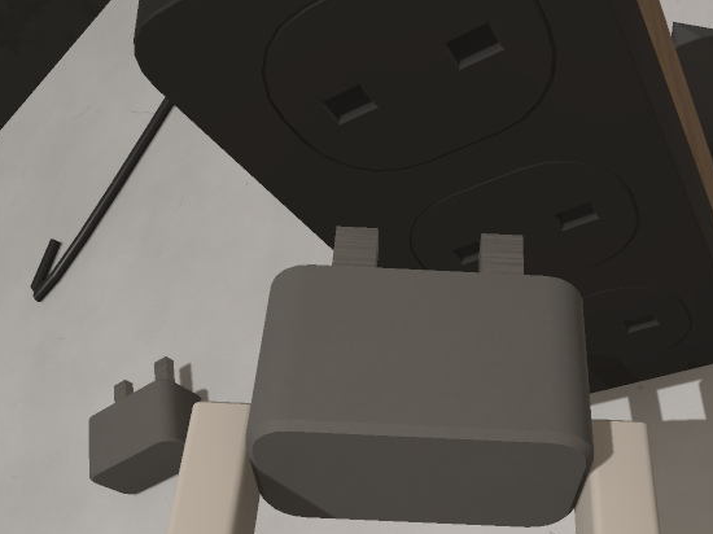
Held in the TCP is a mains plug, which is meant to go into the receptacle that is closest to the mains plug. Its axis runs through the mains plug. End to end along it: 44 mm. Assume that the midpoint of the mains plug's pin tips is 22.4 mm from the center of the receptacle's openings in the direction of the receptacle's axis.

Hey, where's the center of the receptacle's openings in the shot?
[408, 77]
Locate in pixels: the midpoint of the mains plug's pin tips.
[429, 238]
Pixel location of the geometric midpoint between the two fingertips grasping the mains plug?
[420, 433]
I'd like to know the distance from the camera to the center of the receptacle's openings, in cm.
14.3 cm
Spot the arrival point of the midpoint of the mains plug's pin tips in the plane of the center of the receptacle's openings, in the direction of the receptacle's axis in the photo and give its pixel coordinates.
[427, 123]
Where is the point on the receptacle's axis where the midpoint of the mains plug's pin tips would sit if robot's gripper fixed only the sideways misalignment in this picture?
[409, 197]
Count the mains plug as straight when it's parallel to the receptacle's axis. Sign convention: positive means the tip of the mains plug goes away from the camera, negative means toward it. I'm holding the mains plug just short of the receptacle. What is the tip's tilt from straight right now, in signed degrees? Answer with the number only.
10
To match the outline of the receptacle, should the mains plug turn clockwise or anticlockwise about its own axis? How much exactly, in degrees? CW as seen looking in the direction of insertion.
anticlockwise, 31°
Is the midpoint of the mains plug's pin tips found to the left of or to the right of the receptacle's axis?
right
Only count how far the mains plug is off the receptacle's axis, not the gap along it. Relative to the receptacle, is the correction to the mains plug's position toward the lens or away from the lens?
Toward the lens
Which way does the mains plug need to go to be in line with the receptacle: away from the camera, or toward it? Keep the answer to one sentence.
It needs to go toward the camera.
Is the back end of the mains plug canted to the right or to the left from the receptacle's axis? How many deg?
left, 3°
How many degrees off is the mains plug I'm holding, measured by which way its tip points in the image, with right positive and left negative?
3°
